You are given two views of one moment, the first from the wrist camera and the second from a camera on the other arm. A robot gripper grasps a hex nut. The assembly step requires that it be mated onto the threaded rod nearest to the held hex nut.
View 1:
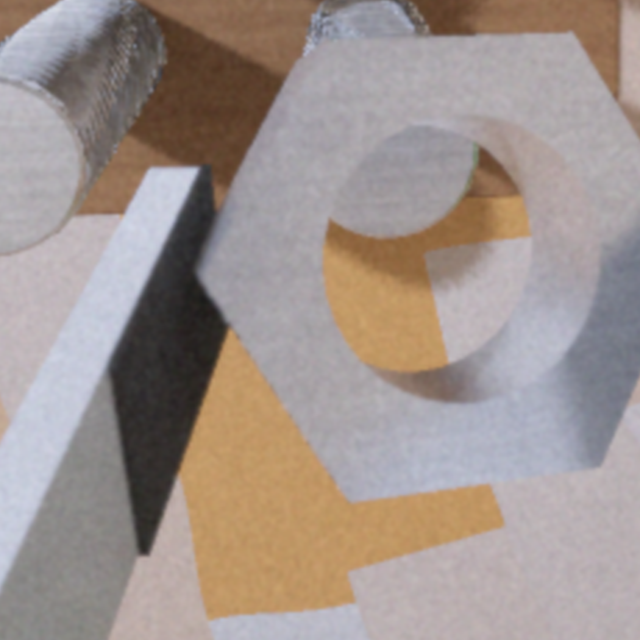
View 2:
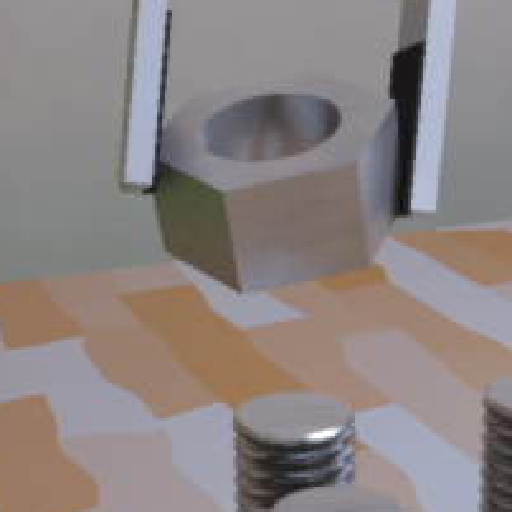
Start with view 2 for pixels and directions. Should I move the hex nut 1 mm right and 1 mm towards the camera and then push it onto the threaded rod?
No. Swing the hex nut's rear end 7° right and 16° away from the camera, pivoting on its leading end. Then make that move, and push it straight on.

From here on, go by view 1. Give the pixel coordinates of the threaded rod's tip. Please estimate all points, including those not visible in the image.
(389, 153)

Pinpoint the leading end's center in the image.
(414, 246)

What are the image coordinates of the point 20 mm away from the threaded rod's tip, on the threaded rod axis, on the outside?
(398, 195)

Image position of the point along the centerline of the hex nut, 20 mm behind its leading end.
(464, 256)

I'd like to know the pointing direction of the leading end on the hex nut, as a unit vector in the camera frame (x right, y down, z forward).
[-0.30, 0.10, 0.95]

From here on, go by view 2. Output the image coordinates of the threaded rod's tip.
(293, 412)

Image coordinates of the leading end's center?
(285, 227)

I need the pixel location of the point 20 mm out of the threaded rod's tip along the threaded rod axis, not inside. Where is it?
(292, 312)

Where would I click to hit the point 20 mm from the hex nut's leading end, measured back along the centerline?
(270, 128)

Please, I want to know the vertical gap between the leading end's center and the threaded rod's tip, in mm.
36 mm

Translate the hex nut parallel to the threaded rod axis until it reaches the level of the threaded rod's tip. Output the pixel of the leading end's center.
(289, 411)

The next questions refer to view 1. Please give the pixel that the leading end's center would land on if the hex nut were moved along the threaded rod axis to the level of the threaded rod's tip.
(395, 158)

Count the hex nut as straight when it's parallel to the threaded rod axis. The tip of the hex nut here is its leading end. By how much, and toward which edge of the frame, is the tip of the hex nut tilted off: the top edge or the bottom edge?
15° toward the bottom edge

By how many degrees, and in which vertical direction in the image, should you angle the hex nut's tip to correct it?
15° up
